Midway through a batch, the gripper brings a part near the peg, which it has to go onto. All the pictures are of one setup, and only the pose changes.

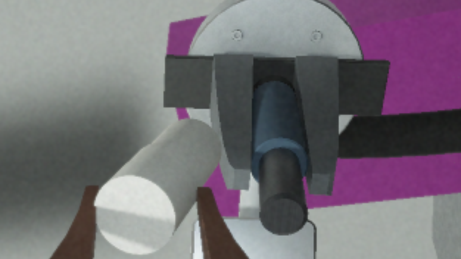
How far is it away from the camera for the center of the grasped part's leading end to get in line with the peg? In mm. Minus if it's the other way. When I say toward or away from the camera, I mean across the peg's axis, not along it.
20
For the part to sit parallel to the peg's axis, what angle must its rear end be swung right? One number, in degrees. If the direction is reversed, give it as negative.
11.0
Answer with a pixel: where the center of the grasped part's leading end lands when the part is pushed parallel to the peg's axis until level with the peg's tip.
(191, 146)

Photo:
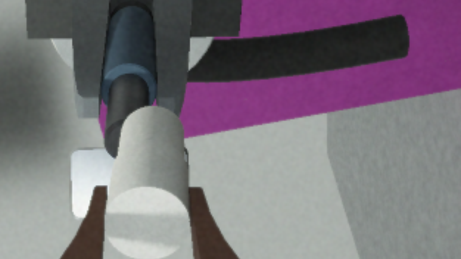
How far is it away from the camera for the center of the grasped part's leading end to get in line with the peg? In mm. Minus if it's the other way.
2
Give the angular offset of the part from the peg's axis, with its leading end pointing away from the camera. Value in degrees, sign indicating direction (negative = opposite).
-1.4
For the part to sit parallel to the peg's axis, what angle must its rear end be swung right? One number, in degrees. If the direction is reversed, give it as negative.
2.4
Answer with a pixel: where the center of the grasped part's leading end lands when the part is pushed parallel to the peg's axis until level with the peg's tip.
(152, 134)

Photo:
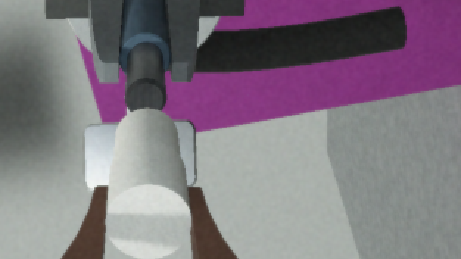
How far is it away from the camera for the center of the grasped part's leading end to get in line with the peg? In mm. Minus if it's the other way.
0
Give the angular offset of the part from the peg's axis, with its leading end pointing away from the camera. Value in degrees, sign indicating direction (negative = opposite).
0.0
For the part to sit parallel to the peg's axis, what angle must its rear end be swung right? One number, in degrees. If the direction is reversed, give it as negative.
0.0
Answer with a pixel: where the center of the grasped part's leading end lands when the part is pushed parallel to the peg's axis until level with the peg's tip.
(145, 99)

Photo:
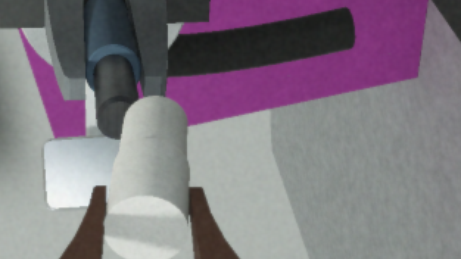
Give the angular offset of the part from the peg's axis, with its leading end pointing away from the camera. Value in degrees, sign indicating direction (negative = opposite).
-6.1
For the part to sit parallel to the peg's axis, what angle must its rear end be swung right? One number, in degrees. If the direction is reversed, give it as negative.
9.0
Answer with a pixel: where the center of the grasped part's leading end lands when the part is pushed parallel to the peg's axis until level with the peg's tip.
(154, 118)

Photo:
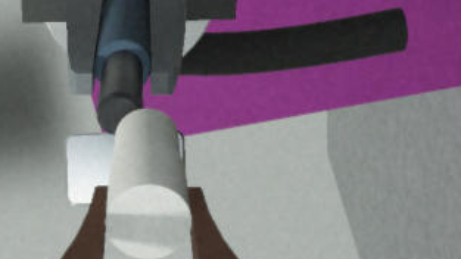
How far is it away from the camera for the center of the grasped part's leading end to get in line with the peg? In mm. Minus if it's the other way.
-5
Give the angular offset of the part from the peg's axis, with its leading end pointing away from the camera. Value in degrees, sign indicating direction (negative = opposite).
0.0
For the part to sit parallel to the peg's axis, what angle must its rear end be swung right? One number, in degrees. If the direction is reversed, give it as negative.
0.0
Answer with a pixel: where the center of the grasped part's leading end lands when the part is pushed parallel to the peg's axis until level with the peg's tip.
(146, 134)

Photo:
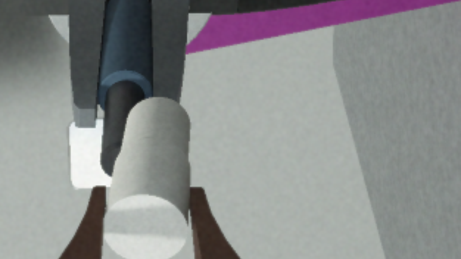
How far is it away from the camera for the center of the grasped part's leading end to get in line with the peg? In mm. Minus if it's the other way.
13
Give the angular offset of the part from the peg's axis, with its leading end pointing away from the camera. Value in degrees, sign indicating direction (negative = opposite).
0.0
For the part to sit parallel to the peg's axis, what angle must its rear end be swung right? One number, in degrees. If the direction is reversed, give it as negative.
4.6
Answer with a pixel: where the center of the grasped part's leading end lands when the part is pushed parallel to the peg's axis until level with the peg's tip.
(158, 123)

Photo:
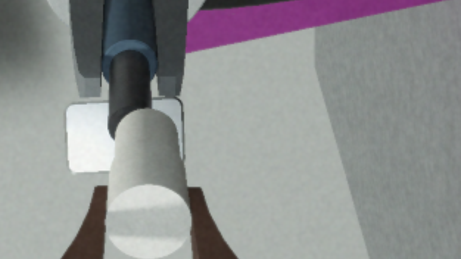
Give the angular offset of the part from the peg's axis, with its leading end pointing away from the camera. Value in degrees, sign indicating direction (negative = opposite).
6.5
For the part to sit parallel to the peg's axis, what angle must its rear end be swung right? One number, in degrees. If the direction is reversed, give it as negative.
1.0
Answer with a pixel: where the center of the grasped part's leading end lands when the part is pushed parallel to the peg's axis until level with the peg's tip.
(146, 128)

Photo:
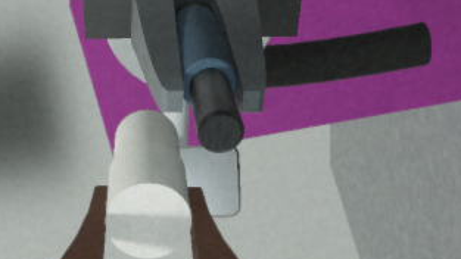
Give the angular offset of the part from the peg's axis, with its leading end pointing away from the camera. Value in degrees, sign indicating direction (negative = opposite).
0.0
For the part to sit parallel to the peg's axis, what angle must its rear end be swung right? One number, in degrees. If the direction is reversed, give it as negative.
0.0
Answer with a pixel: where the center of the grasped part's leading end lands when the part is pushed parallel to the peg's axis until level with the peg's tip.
(146, 131)
